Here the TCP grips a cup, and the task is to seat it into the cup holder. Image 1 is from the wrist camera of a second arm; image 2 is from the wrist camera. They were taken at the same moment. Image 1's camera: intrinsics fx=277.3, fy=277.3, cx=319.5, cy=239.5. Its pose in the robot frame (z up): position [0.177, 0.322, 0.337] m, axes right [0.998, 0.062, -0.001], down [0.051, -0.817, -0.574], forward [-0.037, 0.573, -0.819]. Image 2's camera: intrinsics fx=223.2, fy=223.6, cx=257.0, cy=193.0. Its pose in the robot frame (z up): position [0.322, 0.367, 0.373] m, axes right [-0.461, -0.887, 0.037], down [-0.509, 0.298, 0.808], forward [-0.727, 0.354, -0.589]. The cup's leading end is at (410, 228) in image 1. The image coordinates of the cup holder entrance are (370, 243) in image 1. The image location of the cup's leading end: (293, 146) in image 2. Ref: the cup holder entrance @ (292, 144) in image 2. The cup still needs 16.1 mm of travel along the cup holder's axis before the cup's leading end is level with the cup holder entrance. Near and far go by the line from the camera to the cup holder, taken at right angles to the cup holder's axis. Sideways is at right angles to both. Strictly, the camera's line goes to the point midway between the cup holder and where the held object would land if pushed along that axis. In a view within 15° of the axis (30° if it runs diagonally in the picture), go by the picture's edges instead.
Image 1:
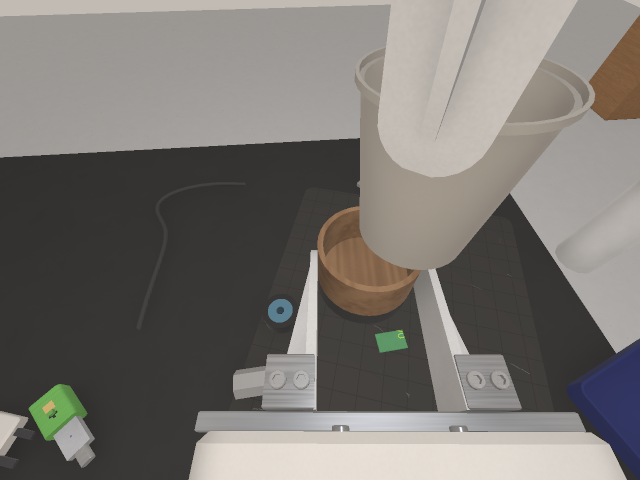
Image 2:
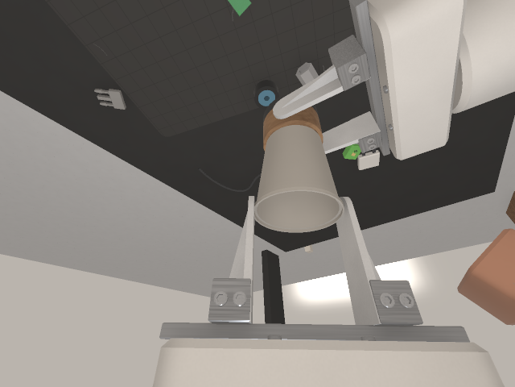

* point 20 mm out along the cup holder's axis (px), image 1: (378, 213)
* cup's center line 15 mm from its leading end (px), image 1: (420, 199)
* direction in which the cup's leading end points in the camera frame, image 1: [0.01, 0.65, 0.76]
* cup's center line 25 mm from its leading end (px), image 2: (294, 173)
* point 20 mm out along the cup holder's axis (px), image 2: (294, 163)
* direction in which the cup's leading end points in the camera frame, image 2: [0.05, -0.84, 0.54]
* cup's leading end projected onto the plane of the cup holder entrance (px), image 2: (291, 132)
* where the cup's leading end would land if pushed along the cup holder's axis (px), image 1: (400, 251)
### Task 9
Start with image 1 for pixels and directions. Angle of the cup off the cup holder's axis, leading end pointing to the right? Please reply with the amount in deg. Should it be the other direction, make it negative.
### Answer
1
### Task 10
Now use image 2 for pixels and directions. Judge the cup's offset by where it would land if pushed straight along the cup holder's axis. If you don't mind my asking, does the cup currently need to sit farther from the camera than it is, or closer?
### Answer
farther
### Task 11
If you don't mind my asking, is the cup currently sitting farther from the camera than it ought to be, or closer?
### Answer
closer
